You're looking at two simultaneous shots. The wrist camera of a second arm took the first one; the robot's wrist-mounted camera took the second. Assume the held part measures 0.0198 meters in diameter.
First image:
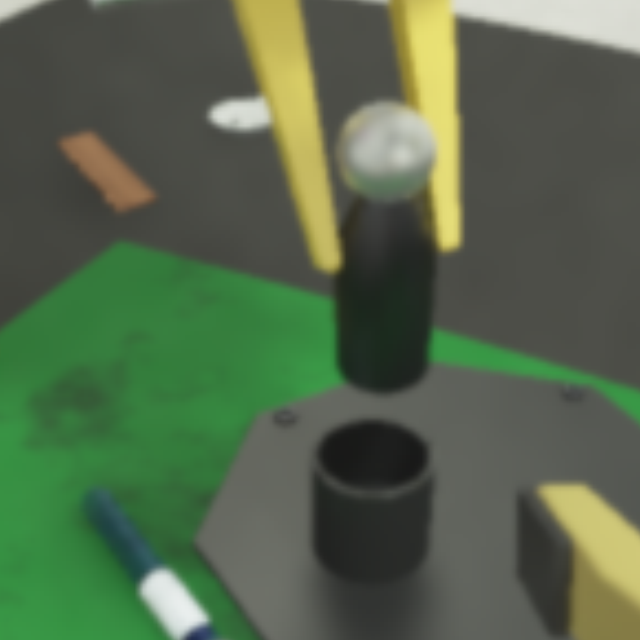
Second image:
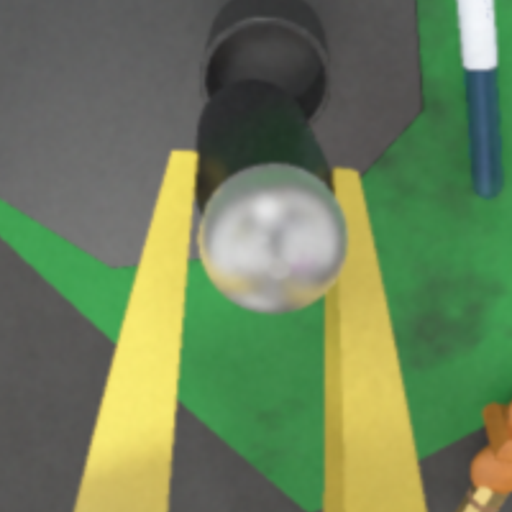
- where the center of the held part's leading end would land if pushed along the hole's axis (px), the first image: (379, 448)
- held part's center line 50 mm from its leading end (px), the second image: (271, 230)
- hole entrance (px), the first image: (373, 454)
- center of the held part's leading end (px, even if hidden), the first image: (382, 361)
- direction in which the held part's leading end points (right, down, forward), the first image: [0.05, 0.64, 0.77]

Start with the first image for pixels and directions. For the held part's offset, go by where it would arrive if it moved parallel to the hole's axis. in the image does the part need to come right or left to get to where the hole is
left
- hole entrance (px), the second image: (265, 82)
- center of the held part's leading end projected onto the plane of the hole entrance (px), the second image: (255, 88)

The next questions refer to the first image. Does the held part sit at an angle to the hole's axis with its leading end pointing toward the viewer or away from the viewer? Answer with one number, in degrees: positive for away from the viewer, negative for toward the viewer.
11

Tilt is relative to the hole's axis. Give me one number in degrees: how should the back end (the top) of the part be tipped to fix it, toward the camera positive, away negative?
-11°
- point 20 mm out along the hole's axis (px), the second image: (264, 119)
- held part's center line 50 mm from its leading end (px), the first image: (387, 165)

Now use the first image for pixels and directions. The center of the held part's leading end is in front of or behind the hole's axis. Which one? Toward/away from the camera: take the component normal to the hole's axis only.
behind

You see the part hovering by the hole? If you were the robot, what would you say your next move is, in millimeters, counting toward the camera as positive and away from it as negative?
+2 mm
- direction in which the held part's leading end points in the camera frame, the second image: [-0.04, -0.40, 0.92]
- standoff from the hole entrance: 23 mm
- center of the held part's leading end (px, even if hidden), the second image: (251, 132)

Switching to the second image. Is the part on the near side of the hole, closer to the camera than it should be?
No

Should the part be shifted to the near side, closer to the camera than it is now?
Yes
